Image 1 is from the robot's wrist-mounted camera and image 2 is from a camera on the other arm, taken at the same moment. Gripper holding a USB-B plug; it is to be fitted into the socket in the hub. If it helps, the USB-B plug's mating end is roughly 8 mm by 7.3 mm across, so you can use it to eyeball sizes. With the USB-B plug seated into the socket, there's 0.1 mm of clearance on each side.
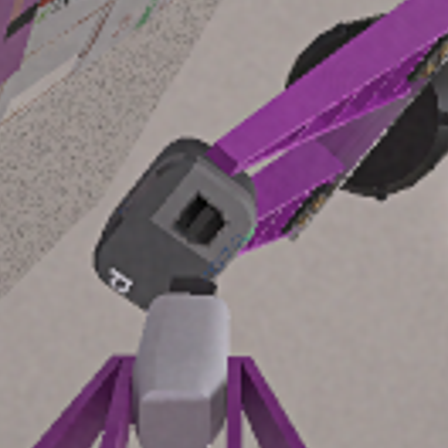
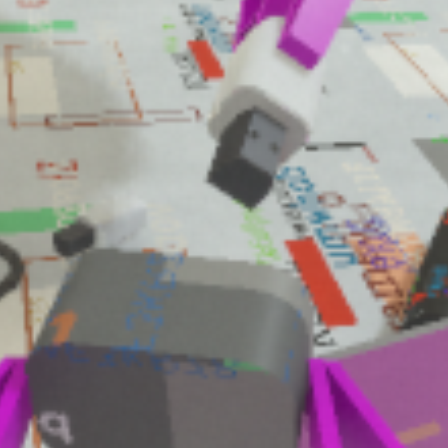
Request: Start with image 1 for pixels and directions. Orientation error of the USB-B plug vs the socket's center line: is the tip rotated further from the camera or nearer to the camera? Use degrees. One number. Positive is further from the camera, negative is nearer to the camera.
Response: 0.0

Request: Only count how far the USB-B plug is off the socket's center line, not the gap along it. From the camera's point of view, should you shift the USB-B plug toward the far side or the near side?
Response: The near side

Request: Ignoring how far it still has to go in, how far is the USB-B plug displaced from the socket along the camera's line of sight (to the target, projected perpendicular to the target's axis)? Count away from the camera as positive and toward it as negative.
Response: +4.9 mm

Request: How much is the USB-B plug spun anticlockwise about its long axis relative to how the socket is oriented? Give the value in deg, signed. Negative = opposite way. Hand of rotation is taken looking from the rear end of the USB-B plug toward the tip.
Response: 36.2

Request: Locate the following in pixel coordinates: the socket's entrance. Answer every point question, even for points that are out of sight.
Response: (200, 222)

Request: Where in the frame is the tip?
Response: (194, 297)

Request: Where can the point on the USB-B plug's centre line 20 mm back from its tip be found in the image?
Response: (184, 360)

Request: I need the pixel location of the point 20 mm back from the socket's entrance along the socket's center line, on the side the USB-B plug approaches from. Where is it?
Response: (193, 267)

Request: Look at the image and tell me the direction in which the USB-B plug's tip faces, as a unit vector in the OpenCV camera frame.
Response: [-0.03, -0.28, 0.96]

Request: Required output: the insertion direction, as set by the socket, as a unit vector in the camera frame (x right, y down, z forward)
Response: [-0.03, -0.28, 0.96]

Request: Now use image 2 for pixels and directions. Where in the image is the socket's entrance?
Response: (243, 312)

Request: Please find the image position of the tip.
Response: (242, 182)

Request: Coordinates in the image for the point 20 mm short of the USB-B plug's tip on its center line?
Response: (266, 100)

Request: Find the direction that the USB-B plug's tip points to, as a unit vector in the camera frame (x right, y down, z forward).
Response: [-0.15, 0.58, -0.80]

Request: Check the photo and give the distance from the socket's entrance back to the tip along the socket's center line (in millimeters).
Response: 21.1 mm

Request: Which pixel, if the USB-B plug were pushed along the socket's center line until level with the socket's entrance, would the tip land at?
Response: (210, 291)

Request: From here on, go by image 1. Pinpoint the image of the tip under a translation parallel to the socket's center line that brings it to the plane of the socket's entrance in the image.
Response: (201, 247)

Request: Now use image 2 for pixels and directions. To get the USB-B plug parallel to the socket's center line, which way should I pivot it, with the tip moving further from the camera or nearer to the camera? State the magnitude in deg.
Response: 0.0°

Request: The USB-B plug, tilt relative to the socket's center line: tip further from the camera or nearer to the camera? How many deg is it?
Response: 0.0°

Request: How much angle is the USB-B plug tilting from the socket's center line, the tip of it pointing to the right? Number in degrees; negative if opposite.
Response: 0.0

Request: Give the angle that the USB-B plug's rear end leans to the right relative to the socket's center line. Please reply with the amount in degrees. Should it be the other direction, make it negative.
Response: 0.0
